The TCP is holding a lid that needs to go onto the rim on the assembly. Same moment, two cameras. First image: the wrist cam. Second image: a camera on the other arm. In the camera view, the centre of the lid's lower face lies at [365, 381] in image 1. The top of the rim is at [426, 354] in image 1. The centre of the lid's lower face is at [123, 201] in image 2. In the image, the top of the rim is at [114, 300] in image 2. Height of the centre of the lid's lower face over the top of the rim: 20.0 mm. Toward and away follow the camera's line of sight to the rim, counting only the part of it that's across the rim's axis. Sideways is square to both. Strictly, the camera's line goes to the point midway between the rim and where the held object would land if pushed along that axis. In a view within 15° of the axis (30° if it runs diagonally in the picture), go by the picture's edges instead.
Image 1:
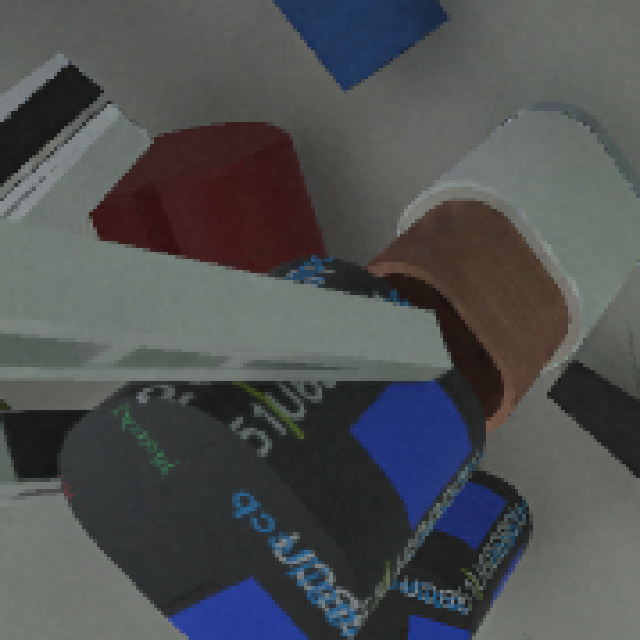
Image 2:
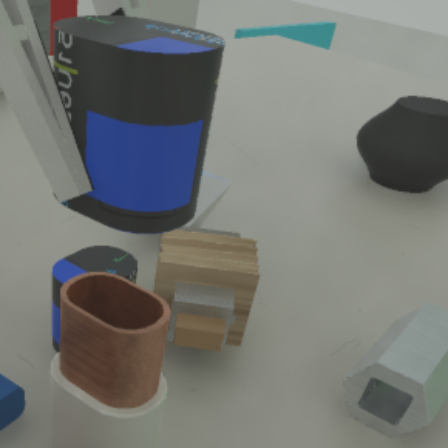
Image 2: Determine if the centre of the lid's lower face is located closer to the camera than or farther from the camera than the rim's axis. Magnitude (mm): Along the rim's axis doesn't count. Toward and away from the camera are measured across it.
farther, 7.6 mm
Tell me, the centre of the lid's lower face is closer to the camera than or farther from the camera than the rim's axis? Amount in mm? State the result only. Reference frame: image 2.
farther, 7.6 mm
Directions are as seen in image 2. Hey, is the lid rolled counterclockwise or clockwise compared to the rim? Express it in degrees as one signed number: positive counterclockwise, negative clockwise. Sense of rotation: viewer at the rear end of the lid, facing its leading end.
0
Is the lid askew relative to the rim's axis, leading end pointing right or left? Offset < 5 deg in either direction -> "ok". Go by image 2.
ok
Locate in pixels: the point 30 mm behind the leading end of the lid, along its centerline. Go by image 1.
[218, 534]
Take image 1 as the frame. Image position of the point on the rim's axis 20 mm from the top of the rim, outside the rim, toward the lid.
[354, 434]
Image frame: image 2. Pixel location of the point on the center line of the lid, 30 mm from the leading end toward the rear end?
[136, 39]
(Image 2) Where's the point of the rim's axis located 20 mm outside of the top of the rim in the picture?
[121, 217]
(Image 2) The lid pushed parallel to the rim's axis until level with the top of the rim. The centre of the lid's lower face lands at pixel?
[116, 282]
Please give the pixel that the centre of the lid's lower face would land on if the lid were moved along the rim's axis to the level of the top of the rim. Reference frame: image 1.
[437, 305]
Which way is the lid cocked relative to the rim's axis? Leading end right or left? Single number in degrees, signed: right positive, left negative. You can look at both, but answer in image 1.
0
